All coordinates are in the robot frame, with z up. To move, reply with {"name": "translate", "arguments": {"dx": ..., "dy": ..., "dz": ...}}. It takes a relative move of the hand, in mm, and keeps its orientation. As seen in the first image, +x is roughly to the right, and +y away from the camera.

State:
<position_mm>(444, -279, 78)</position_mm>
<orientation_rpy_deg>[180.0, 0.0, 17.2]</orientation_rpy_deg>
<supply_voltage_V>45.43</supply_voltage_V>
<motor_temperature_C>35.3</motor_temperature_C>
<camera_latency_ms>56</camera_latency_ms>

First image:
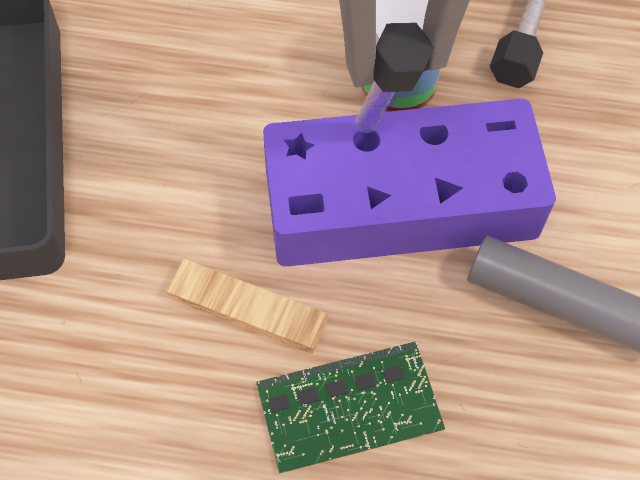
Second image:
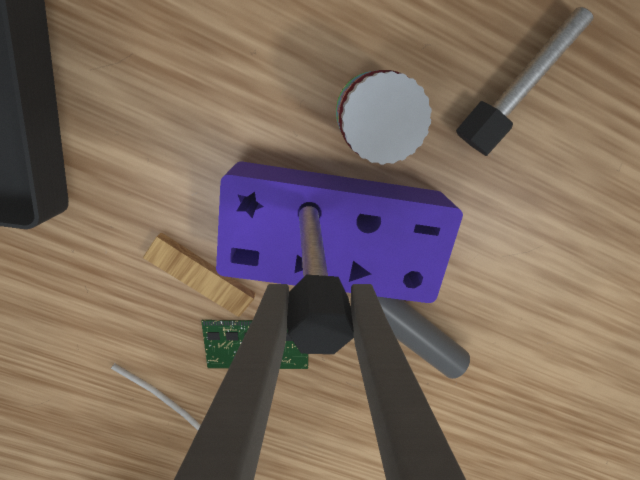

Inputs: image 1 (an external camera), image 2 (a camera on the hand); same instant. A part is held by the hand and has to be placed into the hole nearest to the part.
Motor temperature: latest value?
35.3 C
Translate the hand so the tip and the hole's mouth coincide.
{"name": "translate", "arguments": {"dx": 1, "dy": -3, "dz": -10}}
